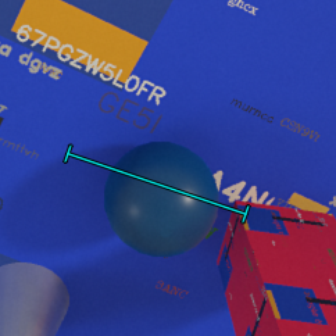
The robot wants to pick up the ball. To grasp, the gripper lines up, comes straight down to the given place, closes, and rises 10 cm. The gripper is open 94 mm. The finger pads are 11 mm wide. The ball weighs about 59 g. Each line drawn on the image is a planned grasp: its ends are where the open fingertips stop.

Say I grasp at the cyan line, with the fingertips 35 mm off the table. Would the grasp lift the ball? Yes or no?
Yes
